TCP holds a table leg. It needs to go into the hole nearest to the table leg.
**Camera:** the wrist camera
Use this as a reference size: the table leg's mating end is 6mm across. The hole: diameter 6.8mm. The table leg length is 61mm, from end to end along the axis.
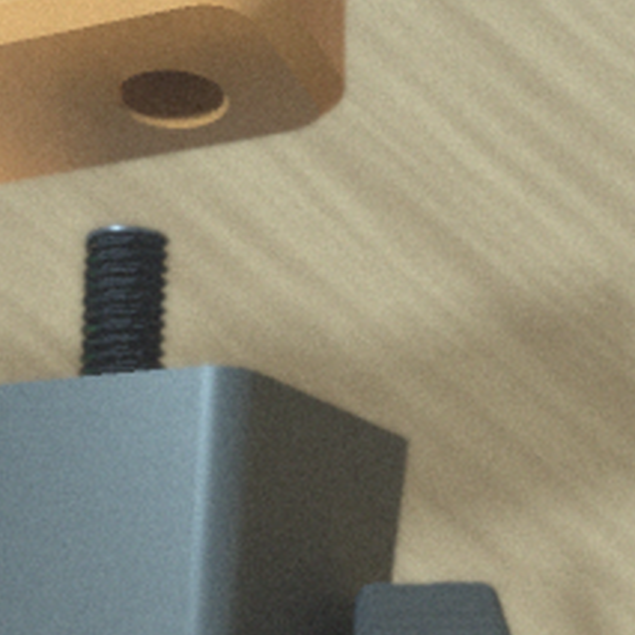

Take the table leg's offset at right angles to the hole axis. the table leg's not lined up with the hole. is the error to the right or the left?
to the left
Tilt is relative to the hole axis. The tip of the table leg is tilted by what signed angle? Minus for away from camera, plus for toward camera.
+10°
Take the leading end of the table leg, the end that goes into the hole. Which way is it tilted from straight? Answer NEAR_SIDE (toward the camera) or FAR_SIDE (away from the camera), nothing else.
NEAR_SIDE
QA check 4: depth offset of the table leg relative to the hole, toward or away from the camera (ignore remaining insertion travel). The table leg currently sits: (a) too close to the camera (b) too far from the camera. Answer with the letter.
b
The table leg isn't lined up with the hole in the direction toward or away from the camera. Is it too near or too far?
Too far
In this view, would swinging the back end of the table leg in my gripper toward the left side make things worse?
No
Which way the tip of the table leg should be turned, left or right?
It should be turned to the right.
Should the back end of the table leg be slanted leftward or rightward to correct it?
It should be slanted leftward.
